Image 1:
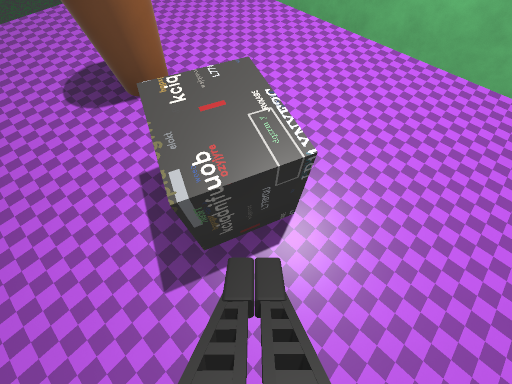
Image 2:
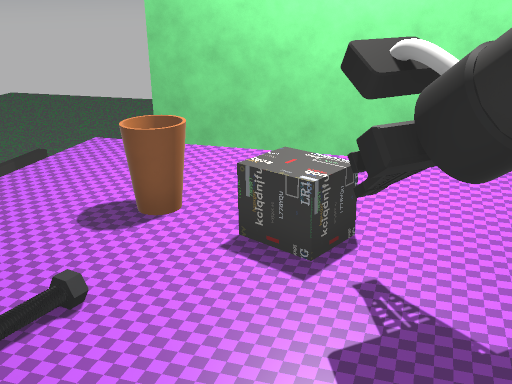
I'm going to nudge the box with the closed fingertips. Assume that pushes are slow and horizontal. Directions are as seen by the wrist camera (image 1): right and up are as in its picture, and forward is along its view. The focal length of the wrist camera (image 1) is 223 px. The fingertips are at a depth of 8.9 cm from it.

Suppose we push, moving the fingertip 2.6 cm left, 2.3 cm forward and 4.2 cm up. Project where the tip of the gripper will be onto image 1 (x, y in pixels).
(203, 166)

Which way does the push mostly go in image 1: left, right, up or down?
up

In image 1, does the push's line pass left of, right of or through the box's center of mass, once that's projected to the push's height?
Left of it

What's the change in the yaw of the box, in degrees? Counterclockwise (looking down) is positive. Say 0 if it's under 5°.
-14

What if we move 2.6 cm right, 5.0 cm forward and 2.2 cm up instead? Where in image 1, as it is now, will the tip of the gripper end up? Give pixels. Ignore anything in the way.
(297, 204)

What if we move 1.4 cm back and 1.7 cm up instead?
(253, 230)

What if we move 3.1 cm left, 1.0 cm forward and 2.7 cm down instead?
(184, 319)

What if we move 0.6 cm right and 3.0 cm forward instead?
(265, 247)
